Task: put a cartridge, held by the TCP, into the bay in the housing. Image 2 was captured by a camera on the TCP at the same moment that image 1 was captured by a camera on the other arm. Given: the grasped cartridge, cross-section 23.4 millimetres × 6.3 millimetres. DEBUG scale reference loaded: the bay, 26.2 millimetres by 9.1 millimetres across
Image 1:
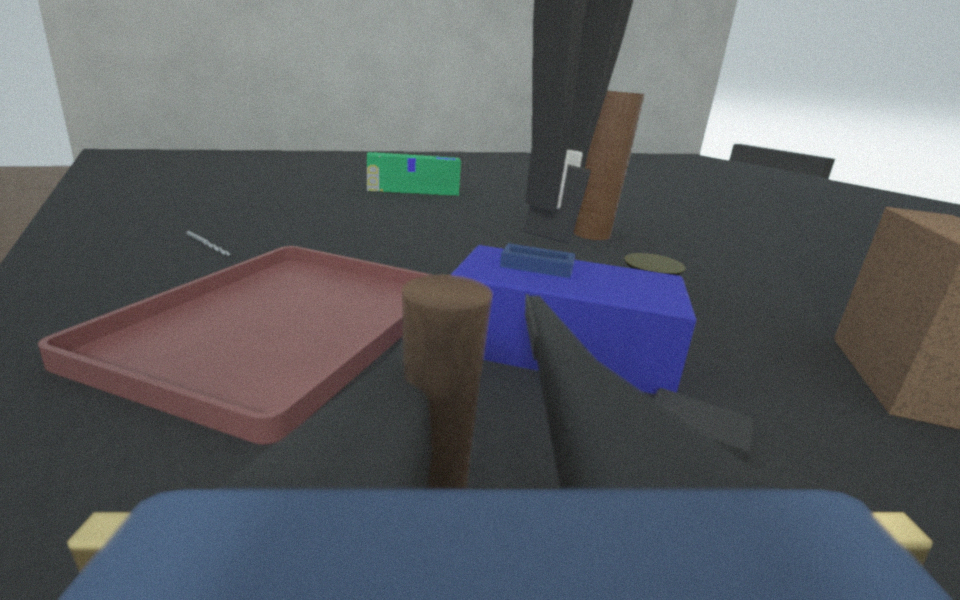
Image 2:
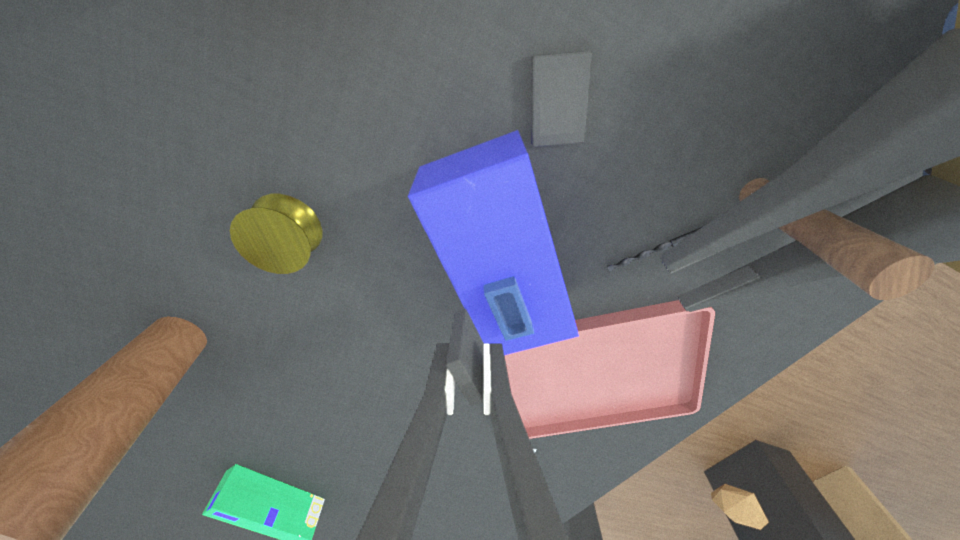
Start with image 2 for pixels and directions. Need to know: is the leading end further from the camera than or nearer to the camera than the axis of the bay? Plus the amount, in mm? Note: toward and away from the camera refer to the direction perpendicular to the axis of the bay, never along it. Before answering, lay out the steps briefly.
Image 2: leading end at (470, 328), bay at (510, 315)
Image 1: leading end at (546, 236), bay at (538, 252)
Let g be the gap along the axis, d the offset away from image 2's camera, and s the offset to the right in image 2
s ≈ -19.2 mm
In image 2 it looks 4.3 mm out along the axis: 0.67 g + 0.74 d + 0.06 s = 4.3
In image 1 it looks 8.3 mm out along the axis: 0.95 g + 0.12 d - 0.27 s = 8.3
Solving: g = 2.7 mm, d = 5.0 mm
Answer: Further, 5.0 mm
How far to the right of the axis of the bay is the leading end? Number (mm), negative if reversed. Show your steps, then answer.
Leading end at (470, 328), bay at (510, 315)
Gap along the axis ≈ 2.5 mm
Pushed straight in, it lands at (470, 325)
Its miss has a component of 40.5 px to the left
Scale that way ≈ 2.11 px/mm
Offset = 40.5 / 2.11 = 19.2 mm
Answer: -19.2
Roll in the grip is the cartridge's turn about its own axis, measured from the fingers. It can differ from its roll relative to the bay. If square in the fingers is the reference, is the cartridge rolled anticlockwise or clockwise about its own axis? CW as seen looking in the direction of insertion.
Anticlockwise
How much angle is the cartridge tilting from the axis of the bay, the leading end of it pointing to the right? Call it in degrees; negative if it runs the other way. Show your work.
Leading end at (470, 328)
30 mm back along its center line: (466, 374)
If it were straight, that would be at (469, 381)
The difference has a component of 2.6 px to the left
At about 2.5 px/mm, that's 2.6 / 2.5 = 1.0 mm
Its back end leans asin(1.0 / 30) = 2° that way, so its leading end points to the right
Answer: 2
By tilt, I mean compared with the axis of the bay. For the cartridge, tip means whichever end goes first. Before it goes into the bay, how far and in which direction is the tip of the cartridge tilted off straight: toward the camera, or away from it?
7° away from the camera
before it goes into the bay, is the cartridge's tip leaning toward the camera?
no
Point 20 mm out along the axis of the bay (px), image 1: (544, 209)
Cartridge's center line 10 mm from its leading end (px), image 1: (551, 217)
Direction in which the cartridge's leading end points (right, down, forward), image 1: [-0.20, 0.89, 0.41]
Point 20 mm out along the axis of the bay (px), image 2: (514, 346)
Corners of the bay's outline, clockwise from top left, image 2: (492, 297), (511, 291), (527, 331), (509, 336)
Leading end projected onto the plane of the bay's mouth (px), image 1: (545, 241)
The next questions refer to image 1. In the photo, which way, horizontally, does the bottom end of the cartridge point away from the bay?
Left
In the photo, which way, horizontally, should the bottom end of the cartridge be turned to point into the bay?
Right
